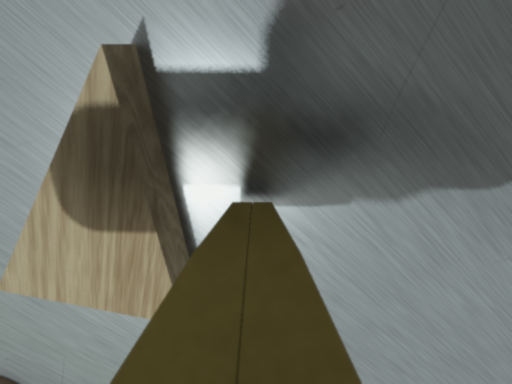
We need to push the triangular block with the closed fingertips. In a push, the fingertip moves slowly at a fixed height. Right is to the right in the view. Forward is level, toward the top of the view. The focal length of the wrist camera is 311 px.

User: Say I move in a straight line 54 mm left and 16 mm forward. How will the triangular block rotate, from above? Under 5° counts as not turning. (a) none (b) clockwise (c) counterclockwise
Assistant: c

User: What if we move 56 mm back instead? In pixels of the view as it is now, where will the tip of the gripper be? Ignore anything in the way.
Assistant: [252, 326]
